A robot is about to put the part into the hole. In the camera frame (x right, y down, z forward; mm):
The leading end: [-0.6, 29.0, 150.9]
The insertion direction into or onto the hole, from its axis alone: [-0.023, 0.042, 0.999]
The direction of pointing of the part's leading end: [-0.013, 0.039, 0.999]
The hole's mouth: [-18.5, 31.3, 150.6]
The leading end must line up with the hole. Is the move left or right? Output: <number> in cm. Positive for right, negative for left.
-1.79
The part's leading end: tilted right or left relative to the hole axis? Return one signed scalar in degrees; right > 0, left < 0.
1
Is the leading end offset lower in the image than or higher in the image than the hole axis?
Higher
